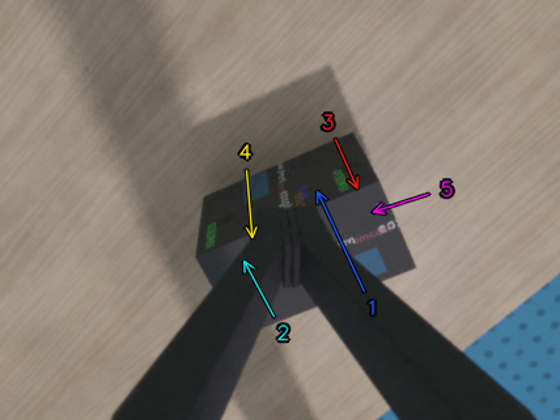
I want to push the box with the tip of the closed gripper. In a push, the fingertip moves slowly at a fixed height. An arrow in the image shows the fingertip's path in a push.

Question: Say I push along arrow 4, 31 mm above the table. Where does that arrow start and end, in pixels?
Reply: From (246, 170) to (252, 237)

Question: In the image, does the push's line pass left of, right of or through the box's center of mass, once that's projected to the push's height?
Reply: Left of it

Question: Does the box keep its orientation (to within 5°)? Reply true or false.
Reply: false
